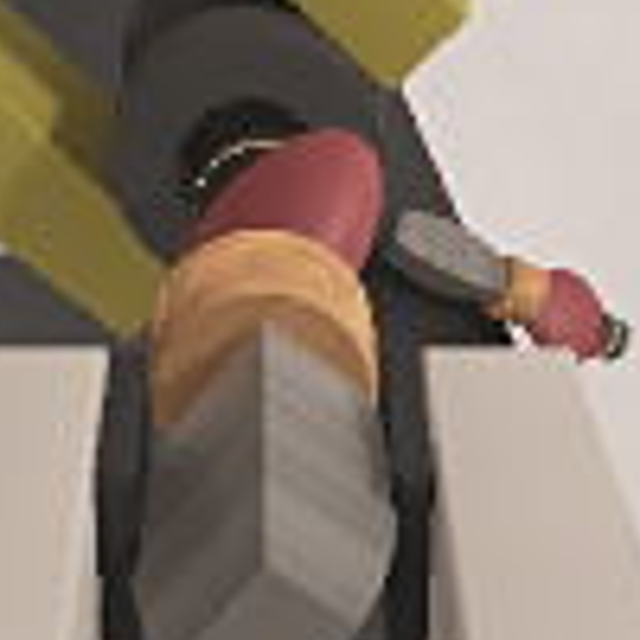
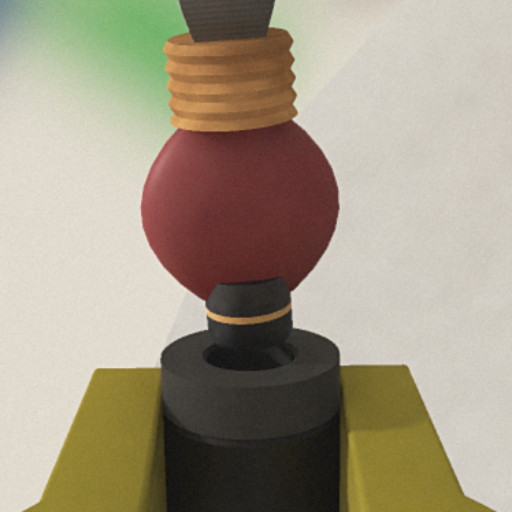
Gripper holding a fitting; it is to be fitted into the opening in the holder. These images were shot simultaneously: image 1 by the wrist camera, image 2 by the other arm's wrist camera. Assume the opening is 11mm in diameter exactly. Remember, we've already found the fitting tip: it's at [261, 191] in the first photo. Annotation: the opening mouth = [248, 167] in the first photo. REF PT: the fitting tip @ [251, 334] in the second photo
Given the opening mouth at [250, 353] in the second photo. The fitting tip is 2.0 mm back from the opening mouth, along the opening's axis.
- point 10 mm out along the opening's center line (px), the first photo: [249, 222]
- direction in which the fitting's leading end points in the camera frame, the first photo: [0.00, -0.46, 0.89]
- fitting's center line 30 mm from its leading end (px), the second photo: [232, 96]
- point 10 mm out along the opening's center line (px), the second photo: [248, 276]
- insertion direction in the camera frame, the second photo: [0.01, 0.96, 0.27]
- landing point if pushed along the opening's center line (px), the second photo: [251, 349]
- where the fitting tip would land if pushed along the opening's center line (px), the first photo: [261, 180]
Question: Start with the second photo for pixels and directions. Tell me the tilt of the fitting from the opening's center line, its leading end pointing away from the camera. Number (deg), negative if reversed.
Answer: 4
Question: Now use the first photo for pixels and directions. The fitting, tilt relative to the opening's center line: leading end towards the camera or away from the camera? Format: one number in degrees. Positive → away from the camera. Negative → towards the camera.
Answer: 5
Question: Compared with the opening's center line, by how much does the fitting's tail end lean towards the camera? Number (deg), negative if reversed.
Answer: 5
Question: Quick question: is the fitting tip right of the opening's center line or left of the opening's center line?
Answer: right
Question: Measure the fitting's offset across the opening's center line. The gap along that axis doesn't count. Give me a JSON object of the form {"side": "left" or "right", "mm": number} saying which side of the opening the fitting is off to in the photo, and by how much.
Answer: {"side": "right", "mm": 1.0}
